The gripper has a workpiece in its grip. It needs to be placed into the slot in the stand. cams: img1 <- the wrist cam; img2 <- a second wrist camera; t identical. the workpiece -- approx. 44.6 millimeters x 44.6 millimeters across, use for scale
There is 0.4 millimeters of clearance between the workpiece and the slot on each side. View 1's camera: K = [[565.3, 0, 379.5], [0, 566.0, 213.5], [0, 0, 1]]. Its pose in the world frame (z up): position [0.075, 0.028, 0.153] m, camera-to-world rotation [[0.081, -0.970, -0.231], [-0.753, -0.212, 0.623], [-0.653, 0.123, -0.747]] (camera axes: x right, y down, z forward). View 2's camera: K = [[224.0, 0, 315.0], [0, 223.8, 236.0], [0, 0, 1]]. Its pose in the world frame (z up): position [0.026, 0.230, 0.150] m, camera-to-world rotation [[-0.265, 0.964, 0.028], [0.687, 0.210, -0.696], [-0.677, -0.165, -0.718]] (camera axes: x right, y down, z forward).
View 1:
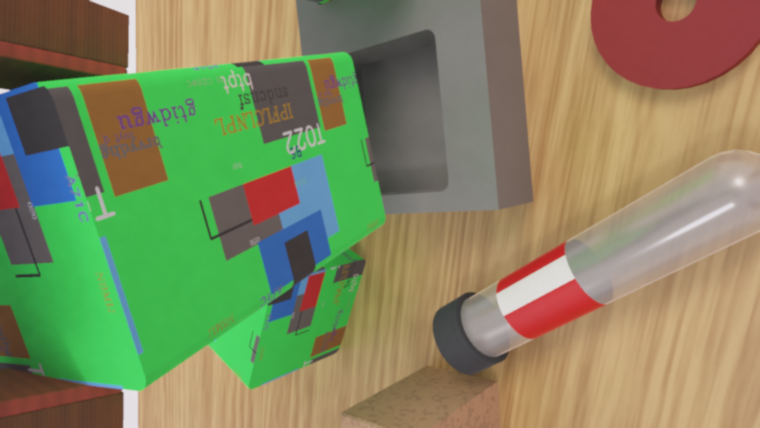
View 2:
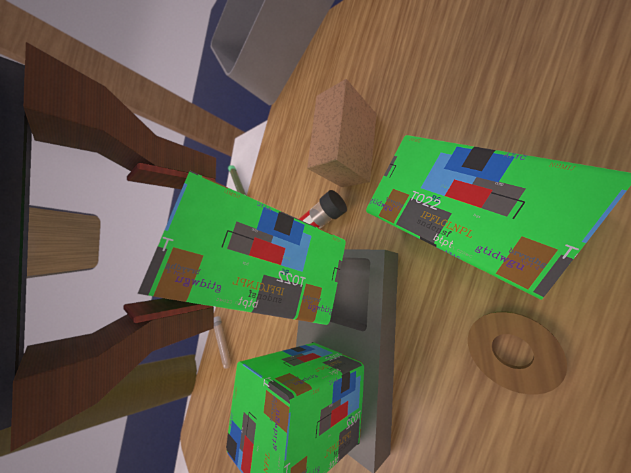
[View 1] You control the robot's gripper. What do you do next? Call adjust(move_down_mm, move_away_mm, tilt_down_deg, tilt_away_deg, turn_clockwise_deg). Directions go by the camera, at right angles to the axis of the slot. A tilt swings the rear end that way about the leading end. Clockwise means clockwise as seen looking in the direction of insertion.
adjust(-8.2, -2.7, -9, 13, 0)
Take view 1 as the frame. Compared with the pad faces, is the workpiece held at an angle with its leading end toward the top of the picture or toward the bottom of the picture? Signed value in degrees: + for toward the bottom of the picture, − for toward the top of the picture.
-18
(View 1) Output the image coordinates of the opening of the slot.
[380, 121]
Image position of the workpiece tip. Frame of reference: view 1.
[298, 152]
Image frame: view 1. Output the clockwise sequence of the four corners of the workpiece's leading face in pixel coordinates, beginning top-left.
[215, 84], [350, 50], [387, 225], [255, 235]
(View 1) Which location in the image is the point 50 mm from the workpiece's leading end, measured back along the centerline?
[150, 203]
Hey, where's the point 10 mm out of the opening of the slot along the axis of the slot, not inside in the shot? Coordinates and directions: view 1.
[358, 121]
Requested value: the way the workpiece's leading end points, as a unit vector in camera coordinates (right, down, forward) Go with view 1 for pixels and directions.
[0.45, -0.29, 0.84]
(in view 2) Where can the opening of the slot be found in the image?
[339, 289]
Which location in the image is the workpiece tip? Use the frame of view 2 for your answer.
[313, 277]
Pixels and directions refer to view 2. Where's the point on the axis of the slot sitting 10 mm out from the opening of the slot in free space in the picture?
[330, 289]
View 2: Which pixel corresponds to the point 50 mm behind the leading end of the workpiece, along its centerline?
[229, 252]
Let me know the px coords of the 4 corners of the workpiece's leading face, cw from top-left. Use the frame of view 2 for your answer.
[302, 243], [346, 238], [328, 326], [285, 309]
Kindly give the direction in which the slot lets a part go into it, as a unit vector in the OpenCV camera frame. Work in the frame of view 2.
[0.68, 0.17, 0.72]
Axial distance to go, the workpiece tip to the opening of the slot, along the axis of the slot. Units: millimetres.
31 mm
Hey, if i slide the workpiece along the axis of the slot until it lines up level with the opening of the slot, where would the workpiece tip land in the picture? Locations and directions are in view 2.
[344, 278]
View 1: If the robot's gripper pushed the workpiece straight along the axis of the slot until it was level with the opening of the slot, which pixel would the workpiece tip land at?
[375, 148]
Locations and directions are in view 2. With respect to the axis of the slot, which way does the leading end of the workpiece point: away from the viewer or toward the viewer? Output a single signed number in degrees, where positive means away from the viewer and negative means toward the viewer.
-11
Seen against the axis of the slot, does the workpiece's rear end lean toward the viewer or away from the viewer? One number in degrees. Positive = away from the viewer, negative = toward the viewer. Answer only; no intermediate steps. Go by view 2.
11
